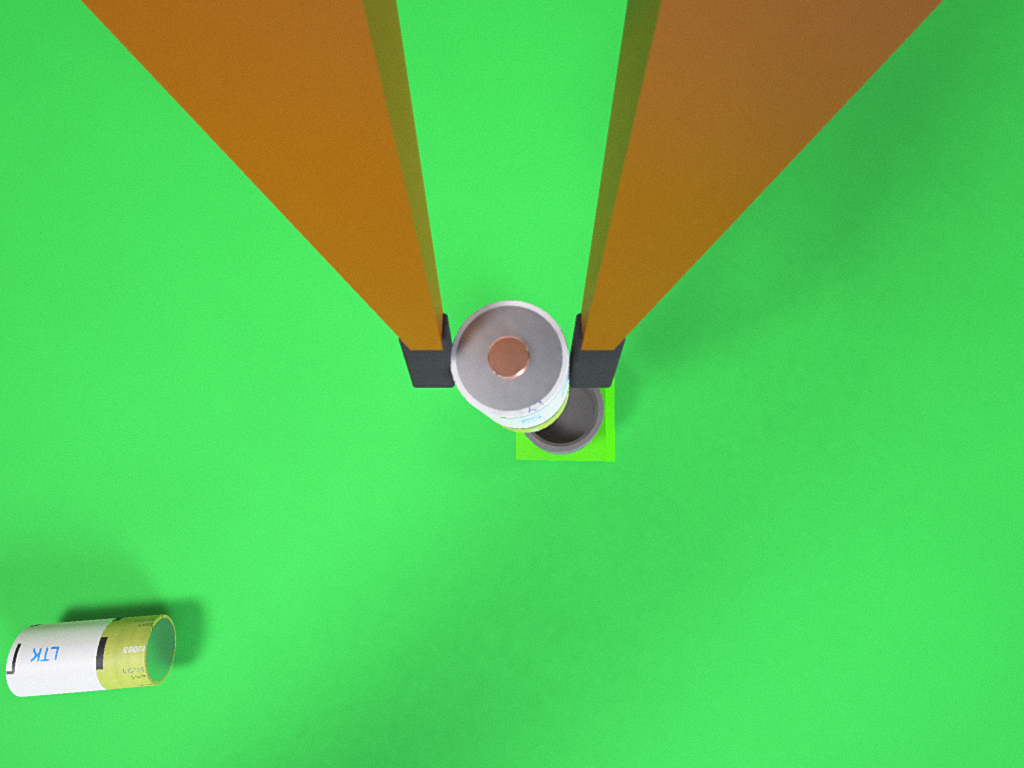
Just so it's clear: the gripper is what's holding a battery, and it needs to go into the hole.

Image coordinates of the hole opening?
(560, 408)
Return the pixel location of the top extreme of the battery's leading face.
(524, 345)
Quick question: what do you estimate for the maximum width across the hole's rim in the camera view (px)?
70 px
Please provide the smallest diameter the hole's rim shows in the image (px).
69 px
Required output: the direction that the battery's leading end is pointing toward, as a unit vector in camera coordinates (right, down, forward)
[0.09, 0.14, 0.99]
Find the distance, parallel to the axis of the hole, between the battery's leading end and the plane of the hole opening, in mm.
Hard to tell from nearly end-on: probably 53 to 80 mm. A look from the side would help.
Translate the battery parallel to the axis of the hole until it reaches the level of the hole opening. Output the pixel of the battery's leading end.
(535, 411)
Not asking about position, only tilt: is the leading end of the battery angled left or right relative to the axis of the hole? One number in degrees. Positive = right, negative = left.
0
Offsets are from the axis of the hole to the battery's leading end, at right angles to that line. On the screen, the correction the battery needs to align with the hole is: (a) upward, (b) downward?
(a) upward
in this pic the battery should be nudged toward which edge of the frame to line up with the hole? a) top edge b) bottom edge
a
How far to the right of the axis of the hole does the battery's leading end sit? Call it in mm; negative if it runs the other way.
-9.7
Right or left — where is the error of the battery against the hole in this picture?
Left
